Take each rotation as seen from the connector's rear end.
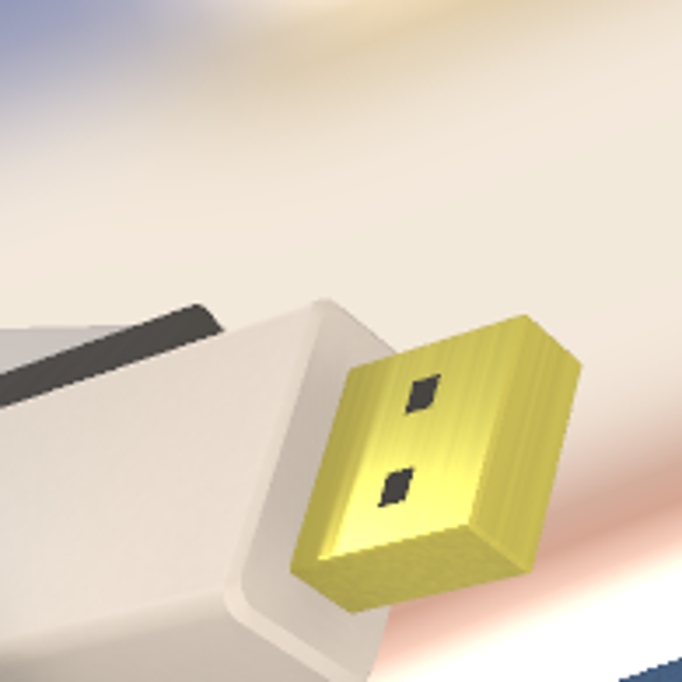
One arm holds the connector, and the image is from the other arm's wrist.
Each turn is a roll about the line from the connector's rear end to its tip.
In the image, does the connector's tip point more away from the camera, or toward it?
Toward
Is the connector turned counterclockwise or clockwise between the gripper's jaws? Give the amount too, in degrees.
21 deg clockwise
